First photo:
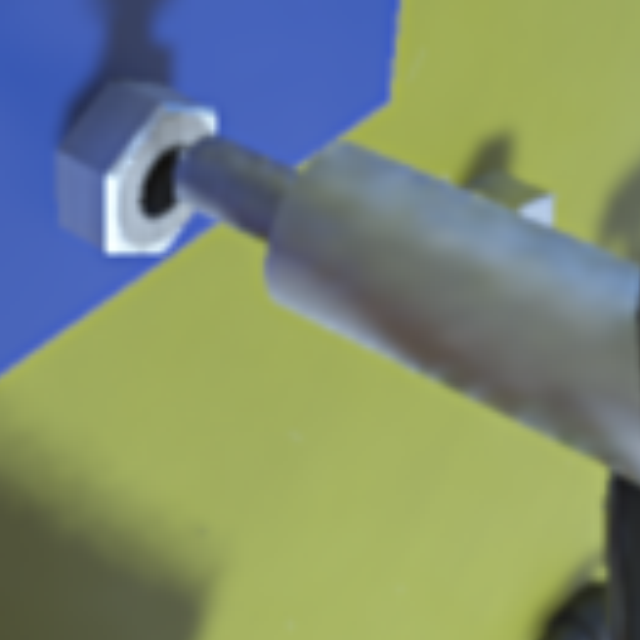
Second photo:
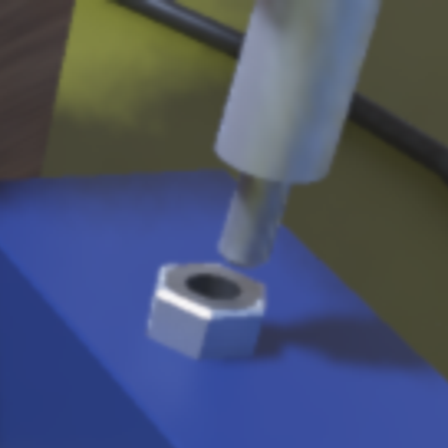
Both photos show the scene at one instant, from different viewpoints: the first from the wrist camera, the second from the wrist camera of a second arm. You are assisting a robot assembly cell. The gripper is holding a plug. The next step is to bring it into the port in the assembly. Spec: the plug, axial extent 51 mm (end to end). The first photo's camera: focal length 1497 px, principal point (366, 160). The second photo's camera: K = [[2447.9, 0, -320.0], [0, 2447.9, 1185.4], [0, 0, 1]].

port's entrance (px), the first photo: (166, 181)
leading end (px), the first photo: (192, 164)
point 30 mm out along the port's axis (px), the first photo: (527, 365)
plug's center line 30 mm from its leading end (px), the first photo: (571, 340)
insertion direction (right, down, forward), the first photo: [-0.82, -0.38, 0.43]
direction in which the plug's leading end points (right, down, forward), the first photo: [-0.82, -0.36, 0.45]
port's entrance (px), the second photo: (212, 287)
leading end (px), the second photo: (241, 260)
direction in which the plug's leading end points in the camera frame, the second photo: [-0.12, 0.70, 0.71]
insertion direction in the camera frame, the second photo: [-0.10, 0.70, 0.71]
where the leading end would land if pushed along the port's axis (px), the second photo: (235, 284)
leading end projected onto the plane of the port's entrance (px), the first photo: (163, 150)
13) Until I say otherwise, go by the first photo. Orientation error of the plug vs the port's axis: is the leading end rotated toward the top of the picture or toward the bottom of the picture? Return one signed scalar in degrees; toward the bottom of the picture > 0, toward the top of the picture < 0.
+1
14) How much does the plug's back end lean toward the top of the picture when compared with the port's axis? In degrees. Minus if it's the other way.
+1
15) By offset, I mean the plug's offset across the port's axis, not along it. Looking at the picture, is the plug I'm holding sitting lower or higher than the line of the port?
higher
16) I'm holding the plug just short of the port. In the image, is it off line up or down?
up
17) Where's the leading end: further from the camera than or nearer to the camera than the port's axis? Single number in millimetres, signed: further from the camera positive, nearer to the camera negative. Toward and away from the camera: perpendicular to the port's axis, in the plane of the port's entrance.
-2
